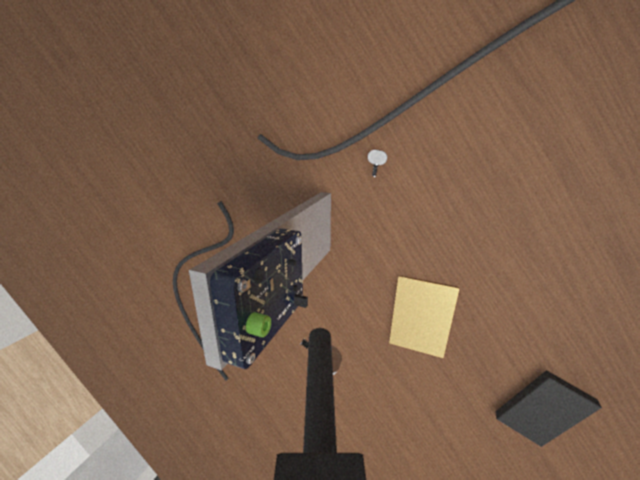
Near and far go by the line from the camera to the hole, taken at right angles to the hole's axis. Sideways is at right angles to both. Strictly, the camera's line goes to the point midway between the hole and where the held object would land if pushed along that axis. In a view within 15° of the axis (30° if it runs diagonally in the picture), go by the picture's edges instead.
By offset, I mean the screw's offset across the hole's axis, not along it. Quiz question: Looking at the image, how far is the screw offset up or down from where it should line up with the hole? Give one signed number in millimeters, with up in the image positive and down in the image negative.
-2.0 mm
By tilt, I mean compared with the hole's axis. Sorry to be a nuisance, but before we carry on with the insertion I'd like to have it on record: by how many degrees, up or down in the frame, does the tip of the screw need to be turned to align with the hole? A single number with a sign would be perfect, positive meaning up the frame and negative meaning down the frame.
-17°
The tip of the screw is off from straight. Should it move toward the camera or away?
away
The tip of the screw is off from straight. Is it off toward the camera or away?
toward
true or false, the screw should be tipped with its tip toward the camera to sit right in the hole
false
